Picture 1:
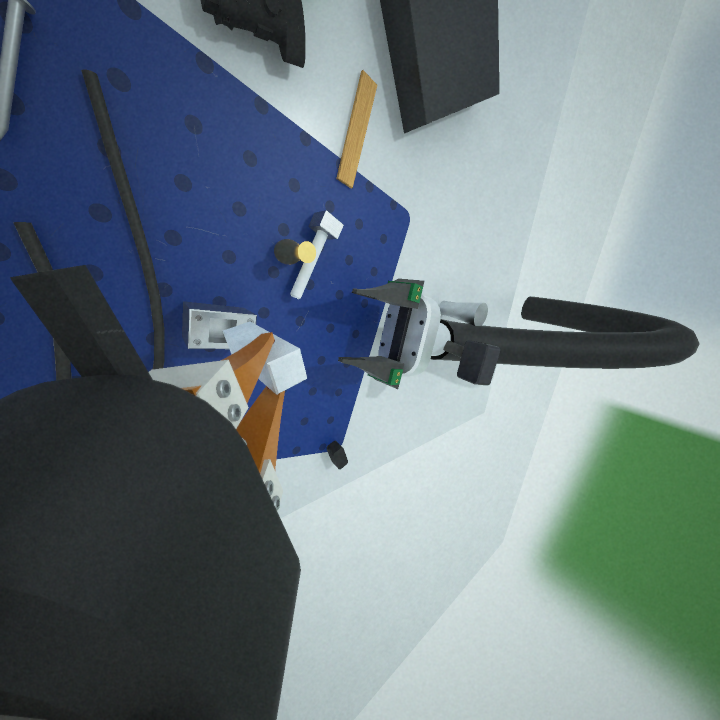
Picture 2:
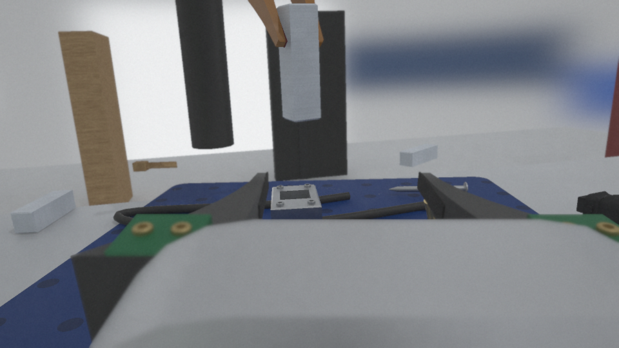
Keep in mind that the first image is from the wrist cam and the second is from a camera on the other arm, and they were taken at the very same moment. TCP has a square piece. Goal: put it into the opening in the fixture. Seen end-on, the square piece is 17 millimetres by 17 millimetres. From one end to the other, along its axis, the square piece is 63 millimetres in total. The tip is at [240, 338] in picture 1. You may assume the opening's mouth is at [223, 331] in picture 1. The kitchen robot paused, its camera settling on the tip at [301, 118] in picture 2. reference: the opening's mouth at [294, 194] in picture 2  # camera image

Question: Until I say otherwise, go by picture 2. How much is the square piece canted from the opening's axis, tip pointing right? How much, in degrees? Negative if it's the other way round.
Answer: 0
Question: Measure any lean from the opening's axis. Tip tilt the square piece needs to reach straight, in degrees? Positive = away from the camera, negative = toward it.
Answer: -4°
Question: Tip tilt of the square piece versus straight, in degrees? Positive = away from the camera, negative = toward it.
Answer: +4°
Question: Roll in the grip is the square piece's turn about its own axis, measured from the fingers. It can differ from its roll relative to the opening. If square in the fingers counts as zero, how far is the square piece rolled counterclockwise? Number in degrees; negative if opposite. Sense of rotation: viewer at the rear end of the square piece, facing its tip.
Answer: 0
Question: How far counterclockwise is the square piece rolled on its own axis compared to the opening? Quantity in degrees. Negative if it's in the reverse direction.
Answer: 23
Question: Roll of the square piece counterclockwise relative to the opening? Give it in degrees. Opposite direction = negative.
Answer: 23
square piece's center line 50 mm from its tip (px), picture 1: [276, 363]
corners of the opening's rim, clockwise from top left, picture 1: [209, 317], [237, 320], [235, 343], [208, 342]
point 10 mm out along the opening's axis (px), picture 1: [226, 334]
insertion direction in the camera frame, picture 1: [-0.61, -0.29, 0.74]
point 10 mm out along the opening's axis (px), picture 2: [294, 179]
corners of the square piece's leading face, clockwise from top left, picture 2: [285, 118], [307, 115], [318, 119], [295, 122]
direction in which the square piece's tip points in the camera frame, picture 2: [0.04, 0.95, 0.31]
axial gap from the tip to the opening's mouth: 46.9 mm
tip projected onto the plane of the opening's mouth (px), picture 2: [304, 193]
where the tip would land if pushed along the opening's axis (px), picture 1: [222, 322]
